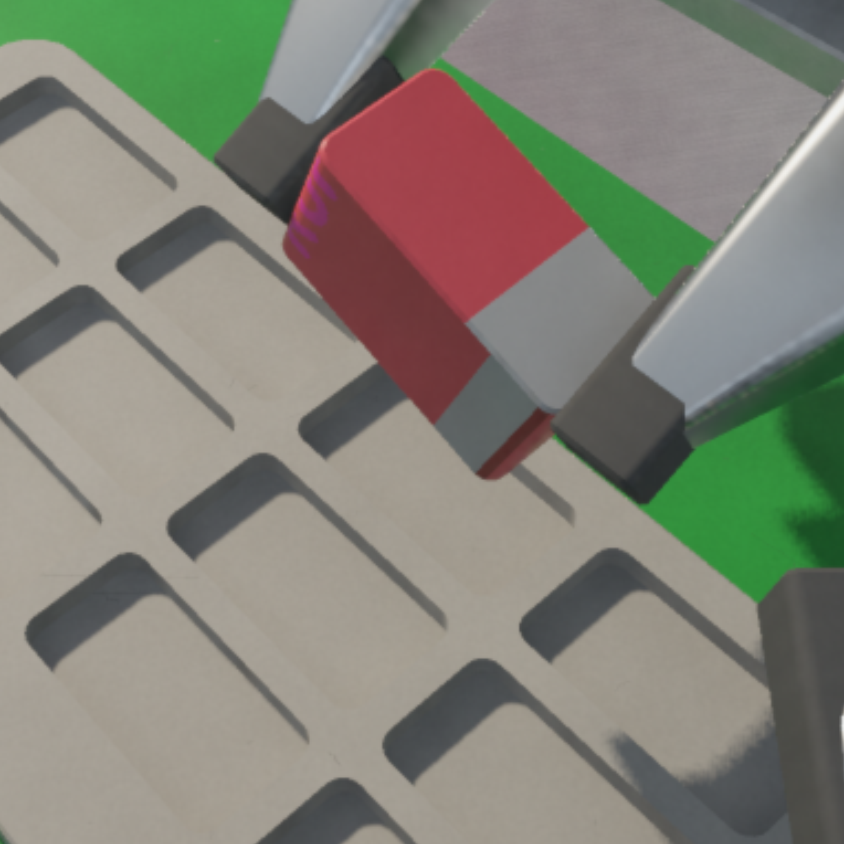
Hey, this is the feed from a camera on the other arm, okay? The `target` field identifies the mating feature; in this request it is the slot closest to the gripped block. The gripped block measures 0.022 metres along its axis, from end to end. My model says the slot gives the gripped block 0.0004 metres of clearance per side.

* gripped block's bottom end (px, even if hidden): (435, 320)
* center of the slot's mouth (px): (433, 471)
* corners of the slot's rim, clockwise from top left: (288, 427), (388, 353), (586, 518), (483, 604)
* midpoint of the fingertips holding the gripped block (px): (410, 320)
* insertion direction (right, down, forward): [0.09, 0.63, 0.77]
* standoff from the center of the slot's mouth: 37 mm
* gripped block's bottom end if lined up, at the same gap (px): (434, 281)
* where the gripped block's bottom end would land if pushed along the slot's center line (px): (434, 508)

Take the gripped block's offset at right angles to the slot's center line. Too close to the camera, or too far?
Too close.

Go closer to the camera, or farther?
Farther.

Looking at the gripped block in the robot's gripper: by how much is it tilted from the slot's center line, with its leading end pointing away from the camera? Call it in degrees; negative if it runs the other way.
16

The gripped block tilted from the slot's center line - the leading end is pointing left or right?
left

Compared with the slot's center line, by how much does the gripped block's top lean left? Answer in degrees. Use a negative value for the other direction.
-15

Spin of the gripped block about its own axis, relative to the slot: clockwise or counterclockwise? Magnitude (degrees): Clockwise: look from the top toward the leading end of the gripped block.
0°
